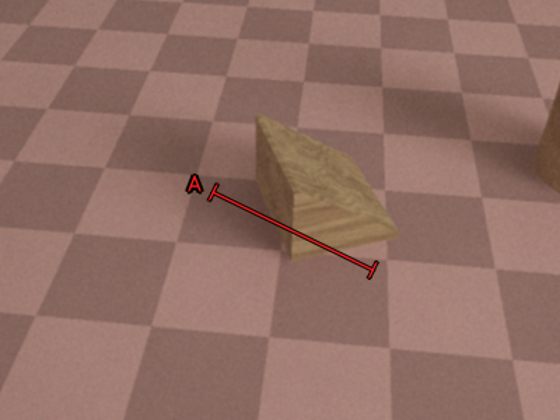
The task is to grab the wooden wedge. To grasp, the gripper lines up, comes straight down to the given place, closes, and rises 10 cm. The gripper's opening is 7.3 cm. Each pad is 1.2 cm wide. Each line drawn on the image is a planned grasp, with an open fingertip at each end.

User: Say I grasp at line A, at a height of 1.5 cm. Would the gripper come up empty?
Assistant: Yes
